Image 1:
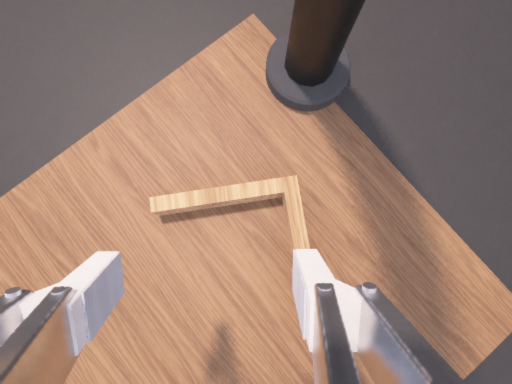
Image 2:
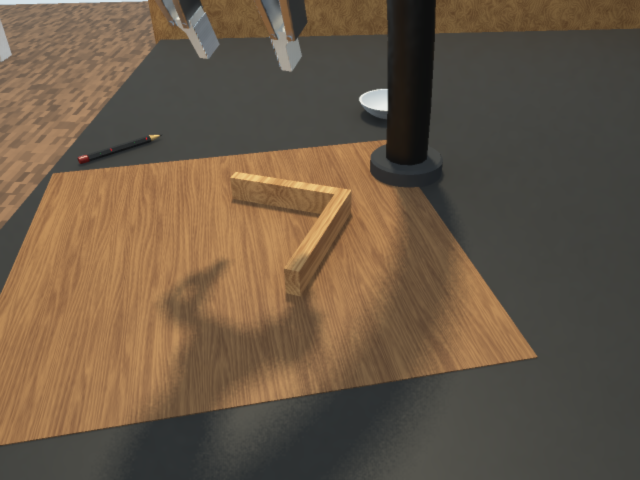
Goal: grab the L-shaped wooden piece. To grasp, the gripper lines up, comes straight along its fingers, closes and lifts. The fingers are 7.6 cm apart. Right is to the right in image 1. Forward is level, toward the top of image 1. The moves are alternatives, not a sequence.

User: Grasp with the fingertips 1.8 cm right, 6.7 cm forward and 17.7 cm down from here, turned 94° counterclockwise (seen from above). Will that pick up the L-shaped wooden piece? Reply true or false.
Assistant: true

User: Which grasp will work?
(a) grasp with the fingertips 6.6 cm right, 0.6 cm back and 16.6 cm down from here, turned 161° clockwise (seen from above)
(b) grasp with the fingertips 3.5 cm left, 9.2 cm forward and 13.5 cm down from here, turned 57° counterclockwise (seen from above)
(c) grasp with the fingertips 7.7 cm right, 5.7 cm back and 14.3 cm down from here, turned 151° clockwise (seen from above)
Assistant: (a)

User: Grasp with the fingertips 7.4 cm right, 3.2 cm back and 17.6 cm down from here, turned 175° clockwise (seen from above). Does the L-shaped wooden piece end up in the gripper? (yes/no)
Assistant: yes

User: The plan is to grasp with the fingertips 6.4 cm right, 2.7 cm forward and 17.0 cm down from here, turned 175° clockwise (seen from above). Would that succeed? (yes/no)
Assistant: yes

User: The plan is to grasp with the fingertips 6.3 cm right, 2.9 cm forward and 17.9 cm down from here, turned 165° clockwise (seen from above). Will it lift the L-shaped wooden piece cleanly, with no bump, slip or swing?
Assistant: Yes
